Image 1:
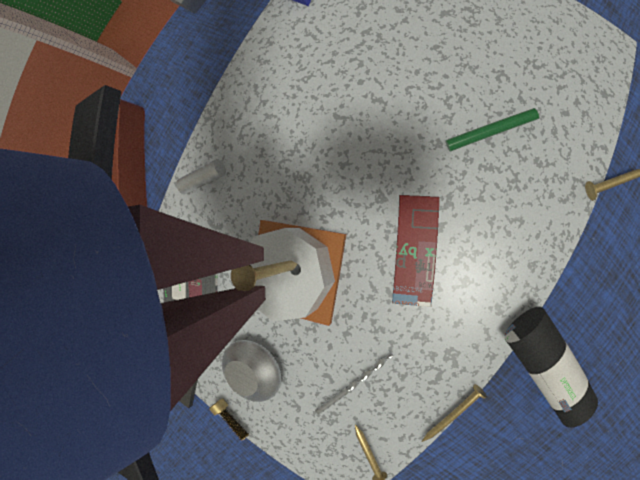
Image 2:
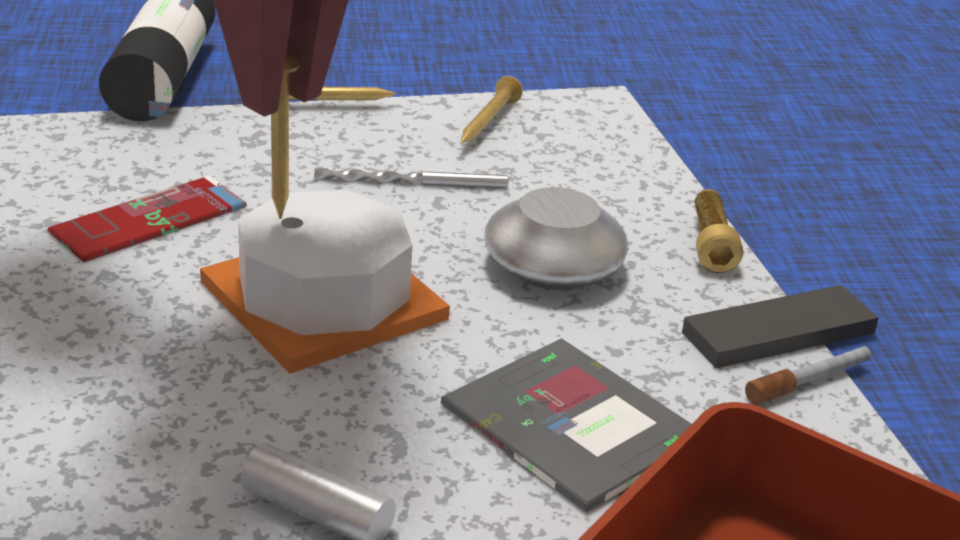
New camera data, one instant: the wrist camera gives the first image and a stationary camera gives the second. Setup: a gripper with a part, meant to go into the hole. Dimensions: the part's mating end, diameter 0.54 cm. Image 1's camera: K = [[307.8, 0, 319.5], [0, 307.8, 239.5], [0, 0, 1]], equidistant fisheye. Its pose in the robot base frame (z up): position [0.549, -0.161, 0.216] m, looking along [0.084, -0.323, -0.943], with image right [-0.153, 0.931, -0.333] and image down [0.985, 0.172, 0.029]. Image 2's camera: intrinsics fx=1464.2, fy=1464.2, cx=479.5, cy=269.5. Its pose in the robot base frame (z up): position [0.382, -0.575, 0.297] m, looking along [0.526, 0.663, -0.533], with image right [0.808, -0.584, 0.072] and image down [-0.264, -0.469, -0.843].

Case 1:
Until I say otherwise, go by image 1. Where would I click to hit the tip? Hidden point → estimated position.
(296, 263)
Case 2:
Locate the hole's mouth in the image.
(295, 269)
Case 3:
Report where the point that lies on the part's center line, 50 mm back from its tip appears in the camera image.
(247, 275)
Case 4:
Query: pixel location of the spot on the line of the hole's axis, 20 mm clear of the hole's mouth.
(279, 273)
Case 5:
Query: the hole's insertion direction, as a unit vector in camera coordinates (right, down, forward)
[0.33, -0.03, 0.94]
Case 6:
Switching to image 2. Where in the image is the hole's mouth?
(292, 222)
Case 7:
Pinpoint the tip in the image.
(280, 218)
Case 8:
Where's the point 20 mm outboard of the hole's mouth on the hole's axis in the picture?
(292, 167)
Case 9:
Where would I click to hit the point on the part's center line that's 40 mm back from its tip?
(280, 103)
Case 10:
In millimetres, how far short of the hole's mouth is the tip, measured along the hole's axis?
2.0 mm
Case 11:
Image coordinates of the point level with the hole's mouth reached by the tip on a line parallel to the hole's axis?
(280, 224)
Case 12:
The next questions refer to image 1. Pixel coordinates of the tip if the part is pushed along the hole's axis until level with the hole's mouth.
(298, 263)
